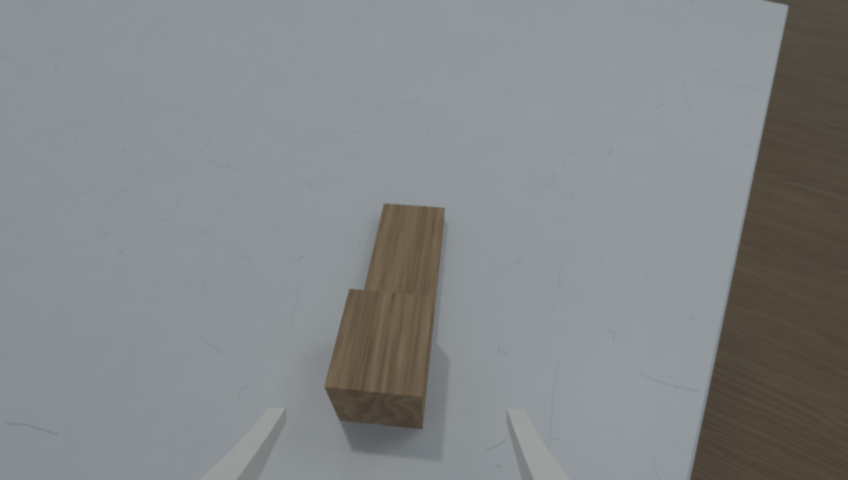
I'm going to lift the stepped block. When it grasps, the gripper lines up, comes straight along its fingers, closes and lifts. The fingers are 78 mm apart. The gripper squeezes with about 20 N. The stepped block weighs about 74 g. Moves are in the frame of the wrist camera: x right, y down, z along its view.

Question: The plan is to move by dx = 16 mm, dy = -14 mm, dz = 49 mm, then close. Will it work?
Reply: No.

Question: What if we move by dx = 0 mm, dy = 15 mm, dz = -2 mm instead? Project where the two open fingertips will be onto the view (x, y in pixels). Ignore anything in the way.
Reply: (284, 459) and (507, 461)

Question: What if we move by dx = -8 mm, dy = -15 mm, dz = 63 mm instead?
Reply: (309, 333) and (466, 333)
